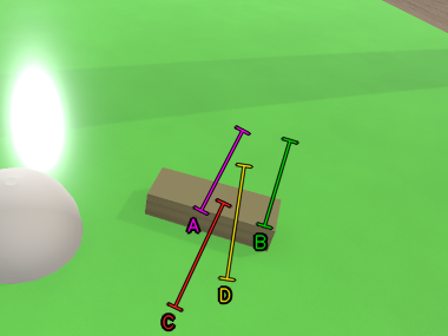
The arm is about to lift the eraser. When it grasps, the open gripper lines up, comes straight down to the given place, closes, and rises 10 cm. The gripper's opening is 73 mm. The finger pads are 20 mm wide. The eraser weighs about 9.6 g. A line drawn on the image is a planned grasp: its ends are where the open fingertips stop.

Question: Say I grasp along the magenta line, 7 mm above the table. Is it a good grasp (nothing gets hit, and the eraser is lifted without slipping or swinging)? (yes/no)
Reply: no
